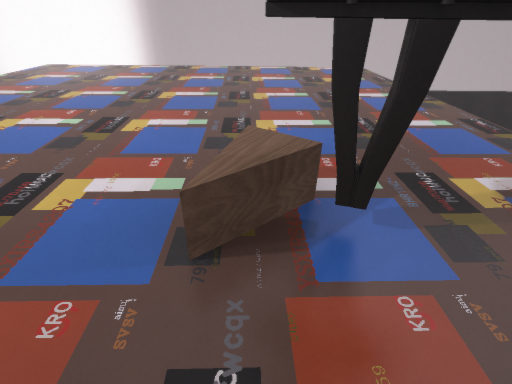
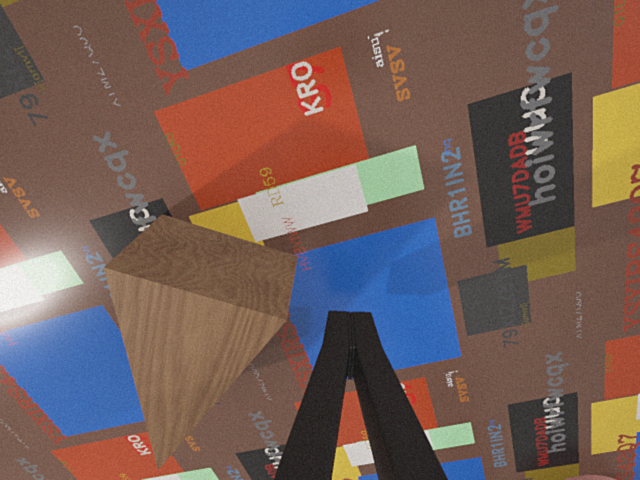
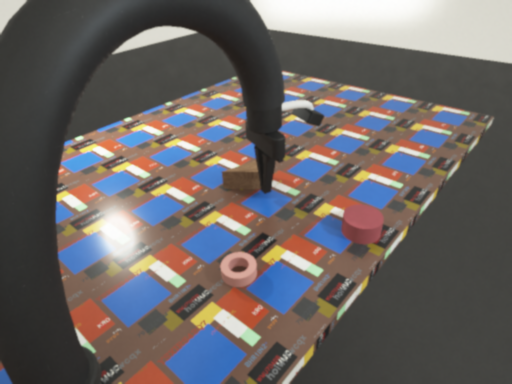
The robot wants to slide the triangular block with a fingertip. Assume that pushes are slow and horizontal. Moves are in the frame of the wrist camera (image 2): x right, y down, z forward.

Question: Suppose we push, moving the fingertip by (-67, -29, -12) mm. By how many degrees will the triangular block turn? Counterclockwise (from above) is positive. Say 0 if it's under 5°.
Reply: 63

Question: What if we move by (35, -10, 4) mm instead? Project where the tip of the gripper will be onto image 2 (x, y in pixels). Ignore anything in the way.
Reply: (431, 301)
